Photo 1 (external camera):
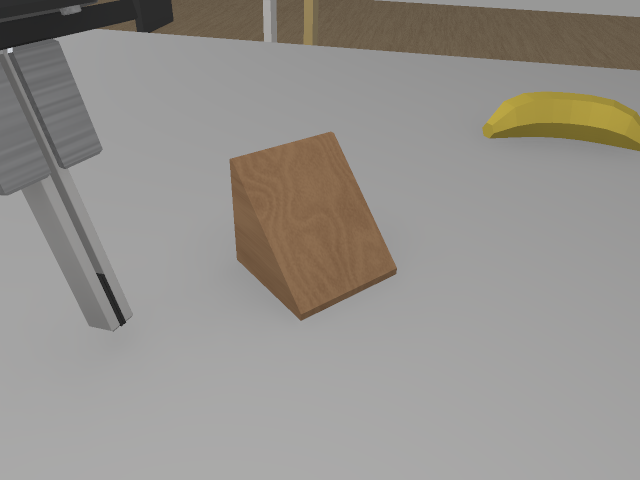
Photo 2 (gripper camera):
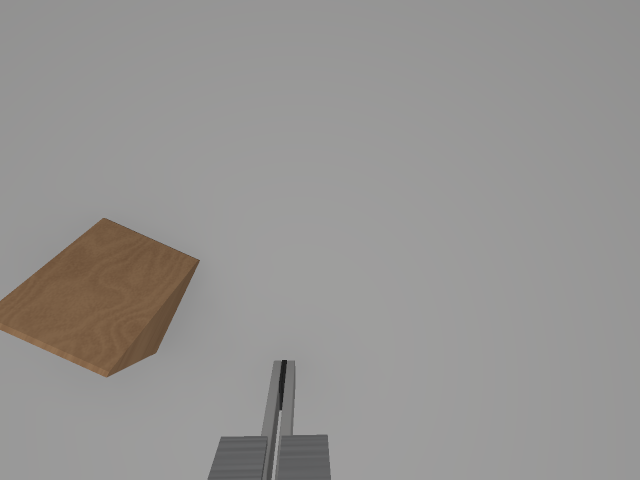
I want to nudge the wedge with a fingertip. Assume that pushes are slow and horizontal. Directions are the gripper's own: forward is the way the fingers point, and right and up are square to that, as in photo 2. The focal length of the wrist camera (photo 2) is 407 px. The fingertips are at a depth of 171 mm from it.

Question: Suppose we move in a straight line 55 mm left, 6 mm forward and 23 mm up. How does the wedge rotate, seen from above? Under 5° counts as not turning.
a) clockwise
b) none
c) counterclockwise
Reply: b

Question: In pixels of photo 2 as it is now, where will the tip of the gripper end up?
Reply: (154, 315)

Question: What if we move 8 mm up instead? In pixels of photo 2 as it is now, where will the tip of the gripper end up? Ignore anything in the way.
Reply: (284, 354)

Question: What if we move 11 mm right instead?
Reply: (311, 372)

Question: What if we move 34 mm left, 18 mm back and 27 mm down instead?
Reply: (193, 463)
